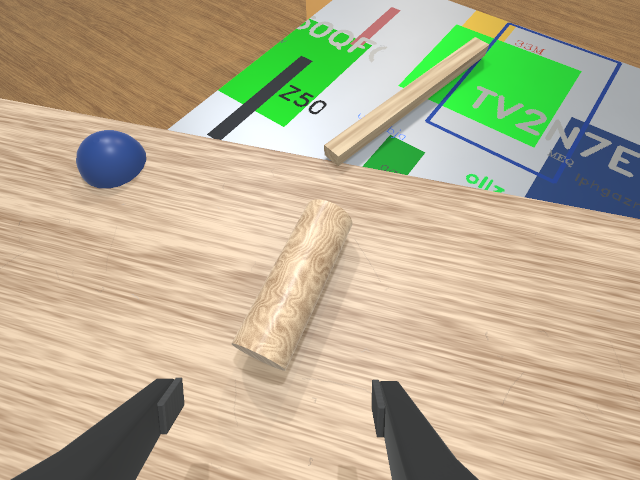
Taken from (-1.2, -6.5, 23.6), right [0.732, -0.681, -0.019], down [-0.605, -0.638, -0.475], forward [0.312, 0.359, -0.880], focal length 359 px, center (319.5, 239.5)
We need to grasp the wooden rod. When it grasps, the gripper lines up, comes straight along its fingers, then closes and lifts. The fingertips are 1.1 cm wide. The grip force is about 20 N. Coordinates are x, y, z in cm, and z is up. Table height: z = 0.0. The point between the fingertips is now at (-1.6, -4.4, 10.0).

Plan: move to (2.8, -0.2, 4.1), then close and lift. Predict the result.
The fingers miss it, and close on air.

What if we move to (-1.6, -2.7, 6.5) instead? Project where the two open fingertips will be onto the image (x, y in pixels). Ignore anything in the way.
(190, 369) and (335, 371)

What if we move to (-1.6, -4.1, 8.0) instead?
(197, 390) and (361, 392)

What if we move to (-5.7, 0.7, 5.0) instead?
(92, 381) and (226, 382)
